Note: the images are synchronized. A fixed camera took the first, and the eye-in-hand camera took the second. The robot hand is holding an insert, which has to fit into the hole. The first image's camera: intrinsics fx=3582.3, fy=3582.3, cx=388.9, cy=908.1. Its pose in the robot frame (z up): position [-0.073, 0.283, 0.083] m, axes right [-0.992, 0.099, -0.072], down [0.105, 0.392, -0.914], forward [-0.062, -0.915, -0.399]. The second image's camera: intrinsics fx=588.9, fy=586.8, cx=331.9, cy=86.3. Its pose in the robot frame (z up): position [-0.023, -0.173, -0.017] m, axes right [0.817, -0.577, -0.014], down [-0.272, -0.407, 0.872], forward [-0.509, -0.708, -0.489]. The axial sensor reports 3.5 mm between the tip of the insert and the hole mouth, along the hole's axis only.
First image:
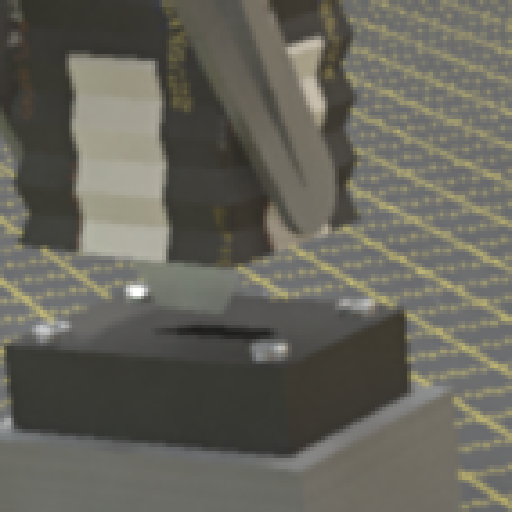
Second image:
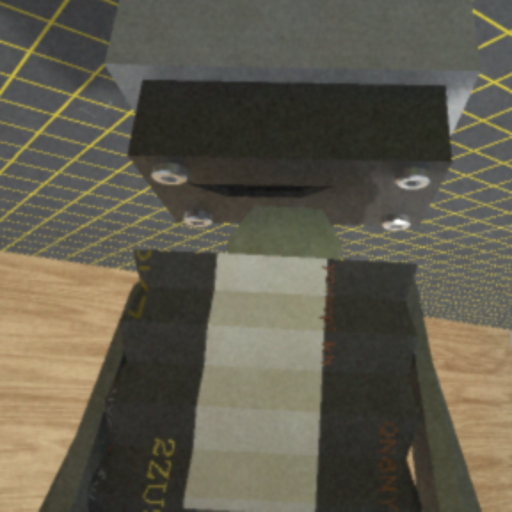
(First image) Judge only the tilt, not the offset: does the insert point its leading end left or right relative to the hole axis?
left
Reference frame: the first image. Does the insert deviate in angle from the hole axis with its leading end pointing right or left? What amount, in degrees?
2 degrees left
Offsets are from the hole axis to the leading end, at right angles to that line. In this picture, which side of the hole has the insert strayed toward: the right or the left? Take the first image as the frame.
It has strayed toward the left.
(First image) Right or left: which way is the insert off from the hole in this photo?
It's off to the left.
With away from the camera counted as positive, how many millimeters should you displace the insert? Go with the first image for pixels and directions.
-2 mm
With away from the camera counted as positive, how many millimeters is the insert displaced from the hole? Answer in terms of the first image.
2 mm
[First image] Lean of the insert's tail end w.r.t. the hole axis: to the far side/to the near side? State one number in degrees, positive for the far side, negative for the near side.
0
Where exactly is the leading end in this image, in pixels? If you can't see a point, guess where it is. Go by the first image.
(194, 308)
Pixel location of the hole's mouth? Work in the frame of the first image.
(227, 331)
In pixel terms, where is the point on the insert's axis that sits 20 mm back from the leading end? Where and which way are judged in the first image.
(187, 176)
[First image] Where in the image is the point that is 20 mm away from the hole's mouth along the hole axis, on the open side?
(215, 200)
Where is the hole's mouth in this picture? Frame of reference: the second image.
(262, 191)
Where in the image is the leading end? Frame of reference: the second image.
(288, 209)
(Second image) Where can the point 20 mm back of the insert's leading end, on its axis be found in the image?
(278, 334)
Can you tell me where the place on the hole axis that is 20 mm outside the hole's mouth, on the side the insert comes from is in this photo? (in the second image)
(253, 310)
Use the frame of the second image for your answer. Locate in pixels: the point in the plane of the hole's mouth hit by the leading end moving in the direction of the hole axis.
(289, 189)
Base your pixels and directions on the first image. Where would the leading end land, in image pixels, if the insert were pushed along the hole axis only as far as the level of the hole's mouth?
(196, 331)
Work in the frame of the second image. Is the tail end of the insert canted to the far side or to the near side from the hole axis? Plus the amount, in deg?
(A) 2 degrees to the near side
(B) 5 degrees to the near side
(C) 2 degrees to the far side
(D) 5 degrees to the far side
C
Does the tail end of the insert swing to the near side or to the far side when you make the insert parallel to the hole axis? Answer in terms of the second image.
near side
